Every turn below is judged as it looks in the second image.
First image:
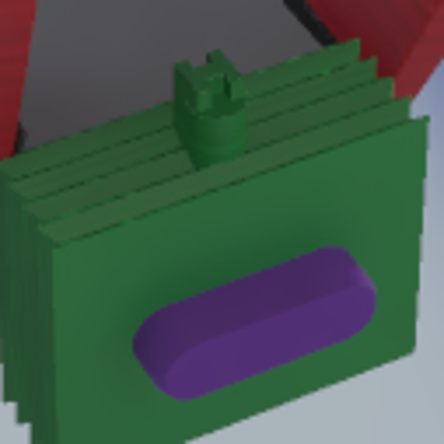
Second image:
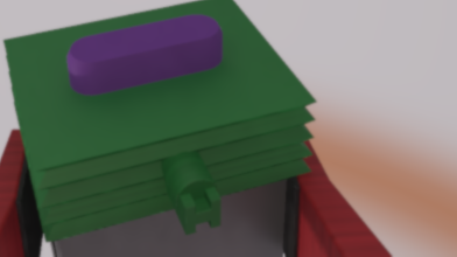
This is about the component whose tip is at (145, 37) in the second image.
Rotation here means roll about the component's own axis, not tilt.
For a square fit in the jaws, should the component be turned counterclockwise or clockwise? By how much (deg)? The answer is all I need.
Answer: 15° clockwise

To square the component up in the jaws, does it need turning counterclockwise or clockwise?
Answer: Clockwise
